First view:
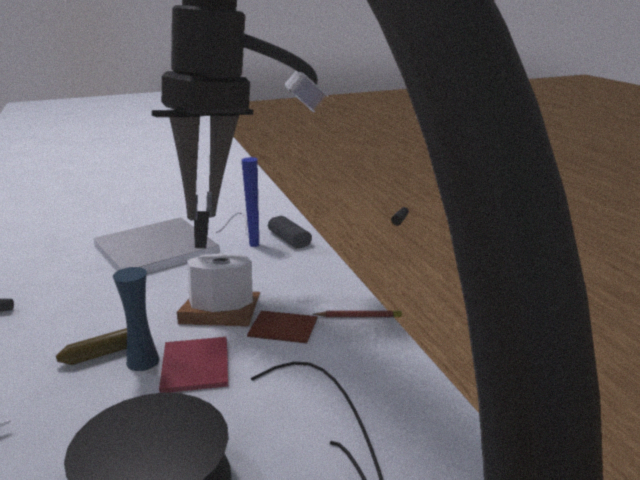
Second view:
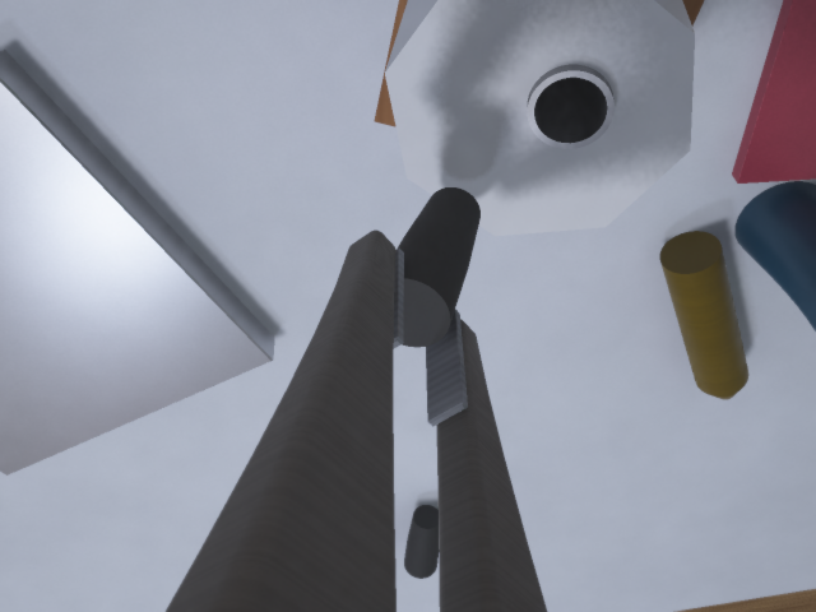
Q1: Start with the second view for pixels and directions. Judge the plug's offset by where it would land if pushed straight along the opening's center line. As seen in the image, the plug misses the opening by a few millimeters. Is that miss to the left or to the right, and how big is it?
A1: To the left, 26.1 mm
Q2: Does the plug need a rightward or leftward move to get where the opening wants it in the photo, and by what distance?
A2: Rightward, 26.1 mm
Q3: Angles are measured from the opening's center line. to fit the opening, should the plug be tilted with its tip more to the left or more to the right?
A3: left
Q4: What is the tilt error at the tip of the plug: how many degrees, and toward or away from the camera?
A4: 4° away from the camera
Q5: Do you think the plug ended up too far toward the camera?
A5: No
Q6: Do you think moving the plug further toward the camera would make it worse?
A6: No
